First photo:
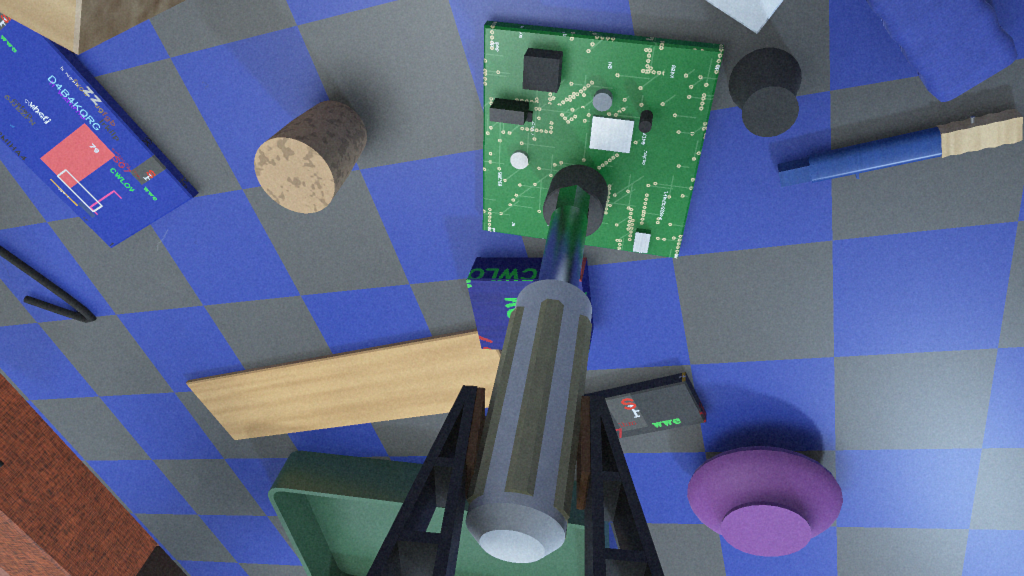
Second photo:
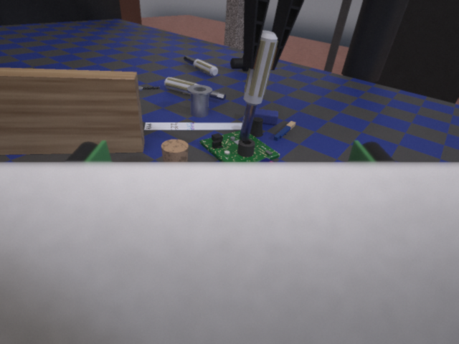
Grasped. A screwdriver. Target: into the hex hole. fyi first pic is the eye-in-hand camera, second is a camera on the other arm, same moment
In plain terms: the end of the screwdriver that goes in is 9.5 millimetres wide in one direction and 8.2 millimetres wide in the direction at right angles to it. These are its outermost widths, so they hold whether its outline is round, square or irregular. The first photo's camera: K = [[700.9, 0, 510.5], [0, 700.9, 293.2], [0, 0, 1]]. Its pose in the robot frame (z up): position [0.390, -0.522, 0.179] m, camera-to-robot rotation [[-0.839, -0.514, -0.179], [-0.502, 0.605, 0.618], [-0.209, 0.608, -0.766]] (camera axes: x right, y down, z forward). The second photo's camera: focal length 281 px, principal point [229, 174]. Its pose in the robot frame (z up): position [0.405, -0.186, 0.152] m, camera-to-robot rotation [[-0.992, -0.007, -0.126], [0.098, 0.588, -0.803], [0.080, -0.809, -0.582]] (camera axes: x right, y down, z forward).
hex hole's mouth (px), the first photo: [572, 213]
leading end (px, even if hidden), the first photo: [573, 197]
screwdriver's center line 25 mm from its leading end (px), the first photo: [562, 258]
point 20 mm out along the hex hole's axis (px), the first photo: [561, 255]
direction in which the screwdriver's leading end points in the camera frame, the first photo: [0.17, -0.68, 0.72]
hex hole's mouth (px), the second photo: [246, 142]
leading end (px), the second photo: [243, 139]
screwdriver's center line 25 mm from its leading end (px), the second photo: [248, 117]
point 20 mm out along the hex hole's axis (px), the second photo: [249, 123]
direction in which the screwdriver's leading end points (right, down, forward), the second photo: [-0.16, 0.78, 0.61]
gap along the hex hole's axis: 1 mm
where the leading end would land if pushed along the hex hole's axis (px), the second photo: [243, 139]
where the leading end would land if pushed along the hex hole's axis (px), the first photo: [573, 197]
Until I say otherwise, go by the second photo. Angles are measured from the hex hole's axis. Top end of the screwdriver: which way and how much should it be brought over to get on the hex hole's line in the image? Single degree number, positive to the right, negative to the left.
-5.1°
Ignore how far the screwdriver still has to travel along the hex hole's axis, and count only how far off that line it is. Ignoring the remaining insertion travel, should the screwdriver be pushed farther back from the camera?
No.
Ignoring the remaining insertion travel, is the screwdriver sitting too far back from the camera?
Yes.
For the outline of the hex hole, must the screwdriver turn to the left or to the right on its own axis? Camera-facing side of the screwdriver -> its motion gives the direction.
right
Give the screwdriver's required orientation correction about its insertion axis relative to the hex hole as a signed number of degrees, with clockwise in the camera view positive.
-8.5°
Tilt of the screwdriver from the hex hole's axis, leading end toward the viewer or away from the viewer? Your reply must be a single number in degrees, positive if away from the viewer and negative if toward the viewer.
1.9
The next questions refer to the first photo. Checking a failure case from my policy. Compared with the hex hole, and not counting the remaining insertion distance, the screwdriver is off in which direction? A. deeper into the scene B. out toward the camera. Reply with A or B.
B
